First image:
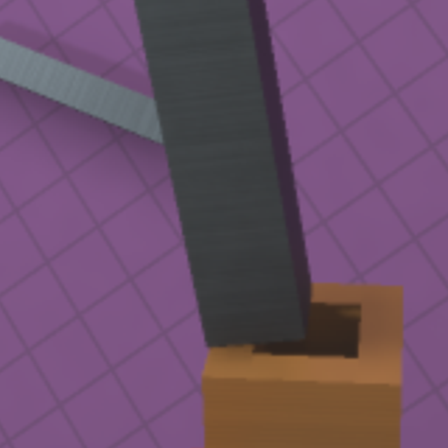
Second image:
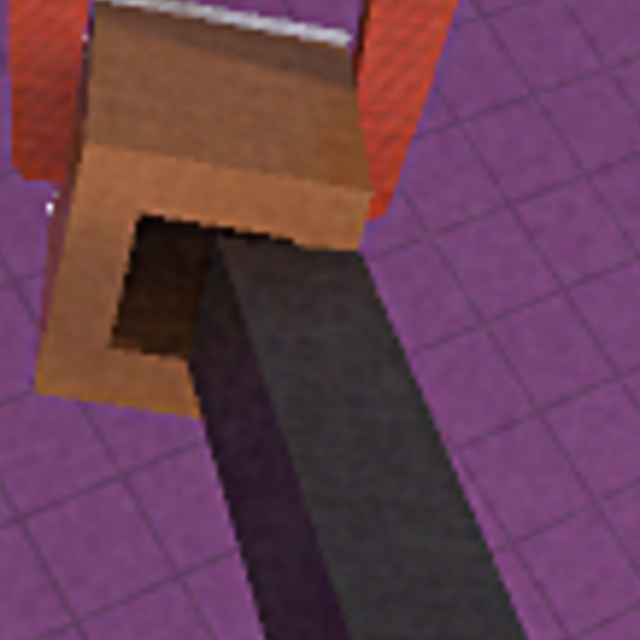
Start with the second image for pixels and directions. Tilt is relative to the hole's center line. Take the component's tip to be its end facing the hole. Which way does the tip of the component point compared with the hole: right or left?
Left
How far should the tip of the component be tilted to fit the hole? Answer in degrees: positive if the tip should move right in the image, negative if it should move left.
+8°
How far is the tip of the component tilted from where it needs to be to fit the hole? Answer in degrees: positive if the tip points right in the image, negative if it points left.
-8°
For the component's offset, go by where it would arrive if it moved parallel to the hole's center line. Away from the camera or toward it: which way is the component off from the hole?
away
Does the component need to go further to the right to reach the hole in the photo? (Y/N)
N
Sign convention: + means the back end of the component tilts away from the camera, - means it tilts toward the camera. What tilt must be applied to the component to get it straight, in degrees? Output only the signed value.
-2
